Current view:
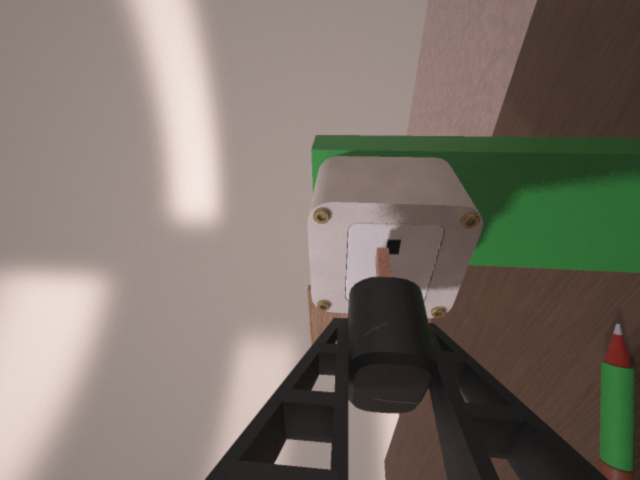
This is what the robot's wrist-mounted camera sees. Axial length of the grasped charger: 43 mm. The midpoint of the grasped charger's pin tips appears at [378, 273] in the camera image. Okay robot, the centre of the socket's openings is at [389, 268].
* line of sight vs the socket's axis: 43 degrees

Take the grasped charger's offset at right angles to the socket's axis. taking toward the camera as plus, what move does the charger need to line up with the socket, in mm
-4.3 mm

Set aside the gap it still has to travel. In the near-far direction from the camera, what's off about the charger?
It's too near the camera.

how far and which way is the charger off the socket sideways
4.6 mm left

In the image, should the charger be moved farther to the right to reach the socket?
Yes
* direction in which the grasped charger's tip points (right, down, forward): [0.08, -0.67, 0.74]
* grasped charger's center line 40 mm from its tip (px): [387, 380]
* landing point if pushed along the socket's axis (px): [377, 261]

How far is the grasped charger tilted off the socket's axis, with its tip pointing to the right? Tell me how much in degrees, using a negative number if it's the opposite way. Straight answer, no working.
1

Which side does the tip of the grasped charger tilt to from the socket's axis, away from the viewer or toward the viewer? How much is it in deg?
toward, 5 degrees

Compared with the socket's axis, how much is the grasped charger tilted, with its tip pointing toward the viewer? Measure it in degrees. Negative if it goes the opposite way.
5
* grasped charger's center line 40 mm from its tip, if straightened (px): [387, 374]
